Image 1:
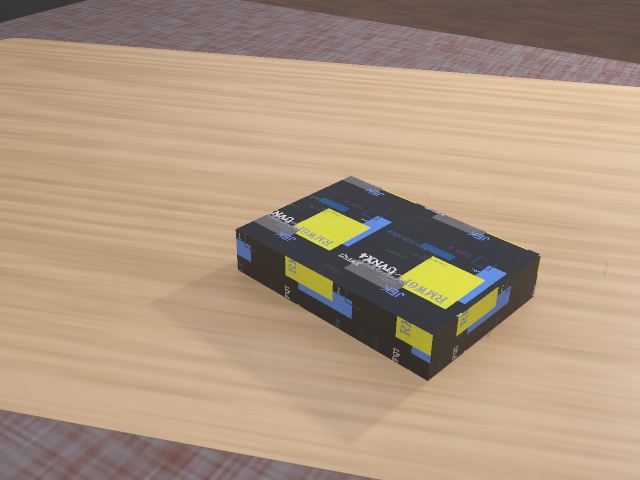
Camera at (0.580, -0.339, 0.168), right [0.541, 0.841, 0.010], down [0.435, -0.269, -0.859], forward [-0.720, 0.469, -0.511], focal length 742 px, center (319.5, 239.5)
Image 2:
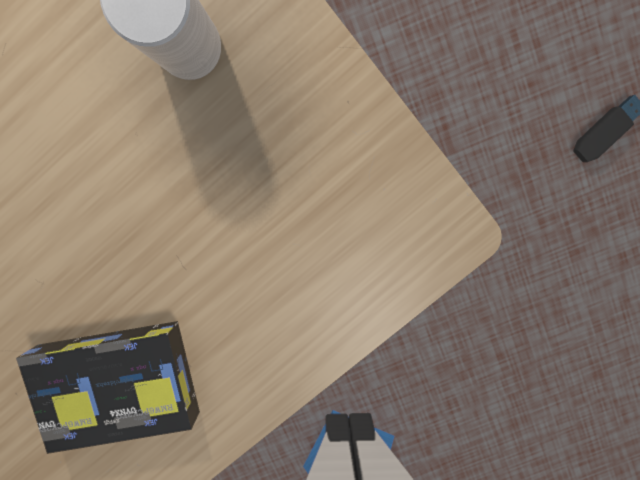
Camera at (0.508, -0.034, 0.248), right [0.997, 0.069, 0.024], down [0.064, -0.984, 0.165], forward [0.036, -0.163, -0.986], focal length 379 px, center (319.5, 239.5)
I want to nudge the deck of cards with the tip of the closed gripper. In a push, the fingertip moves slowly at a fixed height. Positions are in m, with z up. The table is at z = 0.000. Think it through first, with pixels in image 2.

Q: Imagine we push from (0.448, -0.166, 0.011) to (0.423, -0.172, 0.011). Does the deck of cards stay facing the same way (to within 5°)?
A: Center of mass: (113, 386)
Path: (207, 370) to (169, 376)
Looking along the push, its line passes 0.001 m right of the center of mass.
That leaves almost no lever to turn it.
Answer: Yes
